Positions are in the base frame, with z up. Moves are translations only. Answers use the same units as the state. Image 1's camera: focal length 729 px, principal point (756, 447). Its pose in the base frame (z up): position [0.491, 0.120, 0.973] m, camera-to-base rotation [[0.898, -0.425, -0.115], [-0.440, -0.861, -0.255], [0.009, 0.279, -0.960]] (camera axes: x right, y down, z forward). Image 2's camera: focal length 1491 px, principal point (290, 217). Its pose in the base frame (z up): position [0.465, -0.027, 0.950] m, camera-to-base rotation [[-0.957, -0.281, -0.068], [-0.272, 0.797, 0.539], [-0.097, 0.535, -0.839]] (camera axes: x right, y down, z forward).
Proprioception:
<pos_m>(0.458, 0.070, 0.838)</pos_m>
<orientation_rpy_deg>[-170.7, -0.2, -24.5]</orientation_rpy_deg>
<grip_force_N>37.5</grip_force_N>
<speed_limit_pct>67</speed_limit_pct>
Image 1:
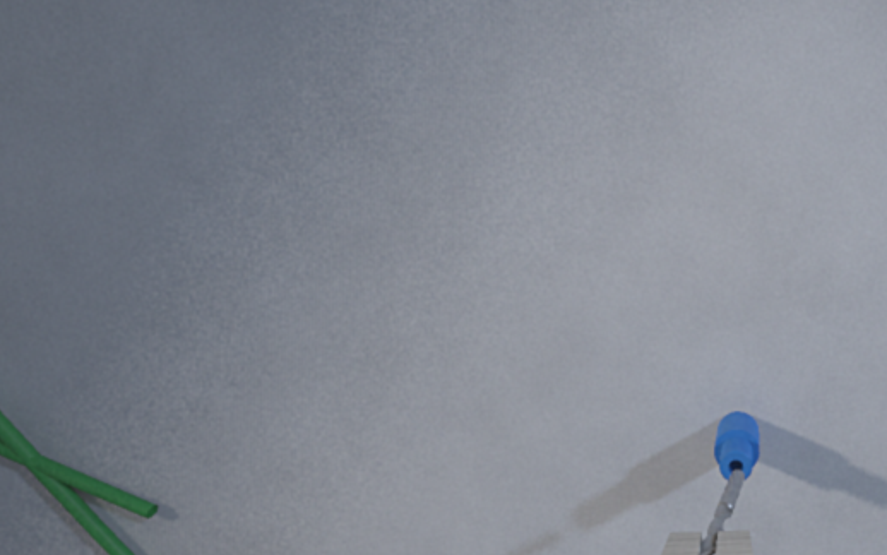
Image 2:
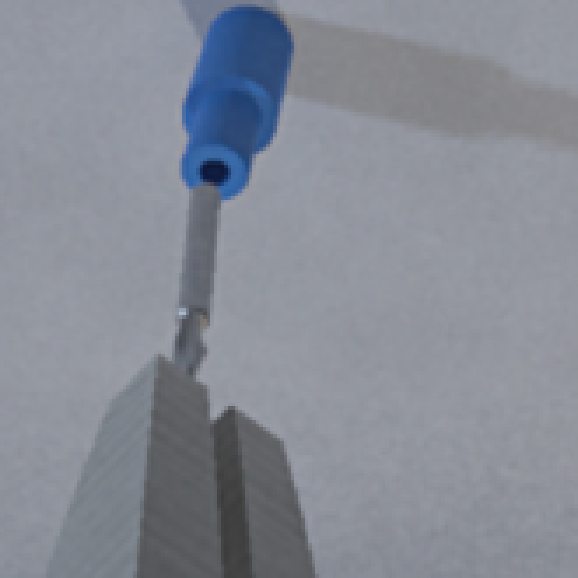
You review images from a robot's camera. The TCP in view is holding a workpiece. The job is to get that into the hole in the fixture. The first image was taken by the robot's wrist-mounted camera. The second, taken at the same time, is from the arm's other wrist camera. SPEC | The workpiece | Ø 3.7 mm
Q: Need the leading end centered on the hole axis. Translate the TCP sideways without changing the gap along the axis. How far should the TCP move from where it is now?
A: (0.000, 0.001, 0.000)
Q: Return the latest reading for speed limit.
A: 67%
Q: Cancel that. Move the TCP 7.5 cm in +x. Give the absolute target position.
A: (0.533, 0.070, 0.838)
